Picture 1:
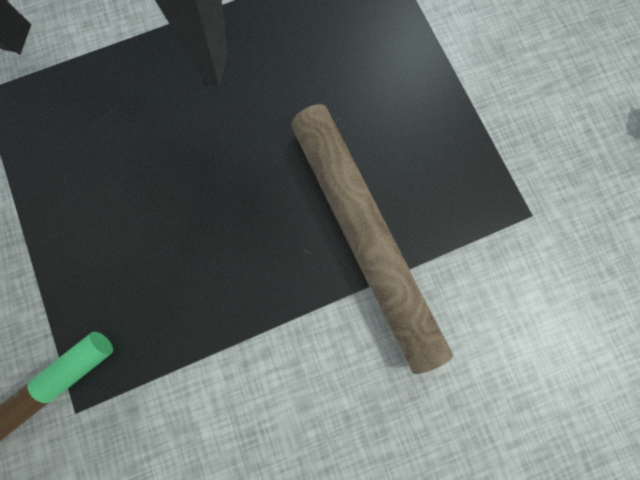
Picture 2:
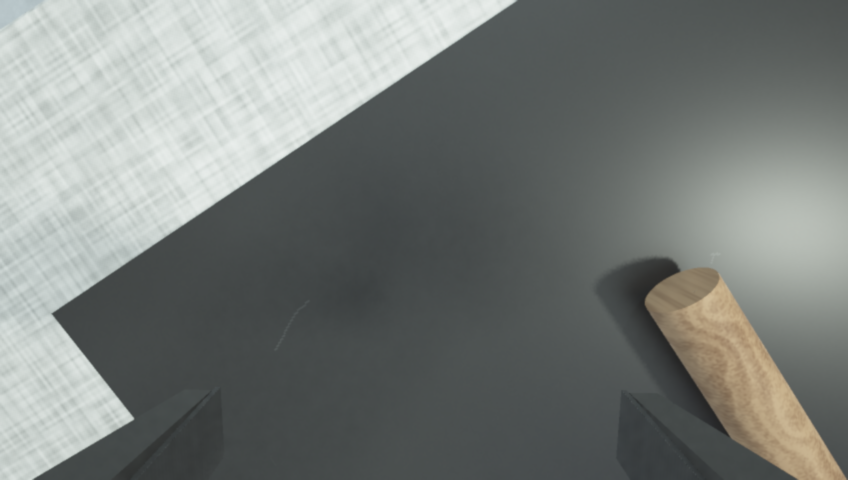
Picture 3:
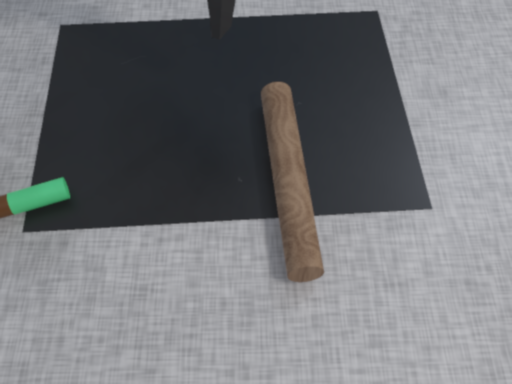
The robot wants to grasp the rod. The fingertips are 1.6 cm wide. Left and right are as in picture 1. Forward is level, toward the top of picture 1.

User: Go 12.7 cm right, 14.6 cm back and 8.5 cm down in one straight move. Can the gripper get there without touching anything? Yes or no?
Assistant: No
